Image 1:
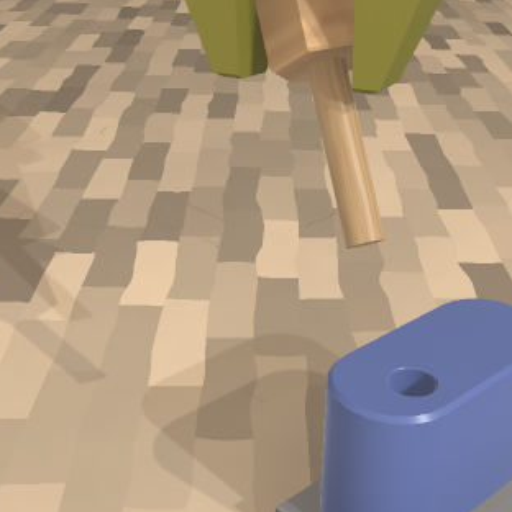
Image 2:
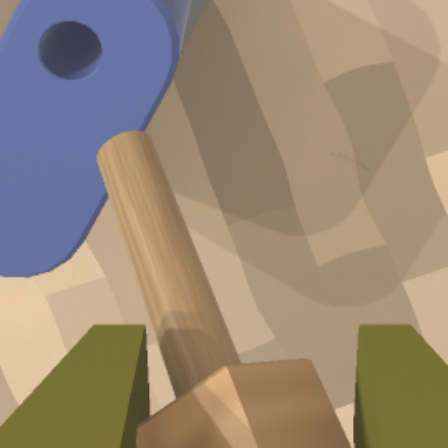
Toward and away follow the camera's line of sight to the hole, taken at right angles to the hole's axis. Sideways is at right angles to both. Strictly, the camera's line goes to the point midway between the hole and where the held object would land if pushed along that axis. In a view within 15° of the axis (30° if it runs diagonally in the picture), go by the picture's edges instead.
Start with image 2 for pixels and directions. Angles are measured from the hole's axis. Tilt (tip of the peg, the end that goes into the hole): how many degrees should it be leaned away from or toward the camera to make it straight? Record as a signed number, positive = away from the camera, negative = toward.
15°

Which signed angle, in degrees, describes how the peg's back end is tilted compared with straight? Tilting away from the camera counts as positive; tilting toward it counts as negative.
+15°

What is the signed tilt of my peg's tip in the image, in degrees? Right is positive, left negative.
-30°

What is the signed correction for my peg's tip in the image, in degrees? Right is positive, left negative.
30°

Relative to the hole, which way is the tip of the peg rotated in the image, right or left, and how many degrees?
Left, 30 degrees

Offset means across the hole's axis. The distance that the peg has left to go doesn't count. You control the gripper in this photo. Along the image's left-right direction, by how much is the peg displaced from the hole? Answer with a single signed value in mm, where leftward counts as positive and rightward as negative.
-12 mm

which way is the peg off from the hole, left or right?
right

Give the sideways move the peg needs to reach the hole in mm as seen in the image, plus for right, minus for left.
-12 mm
